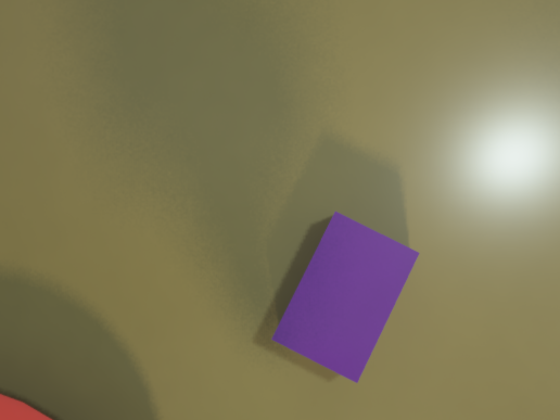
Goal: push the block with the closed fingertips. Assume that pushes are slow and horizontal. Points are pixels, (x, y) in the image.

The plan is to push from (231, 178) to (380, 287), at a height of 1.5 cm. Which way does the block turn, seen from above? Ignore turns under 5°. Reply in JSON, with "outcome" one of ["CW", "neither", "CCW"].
{"outcome": "CW"}
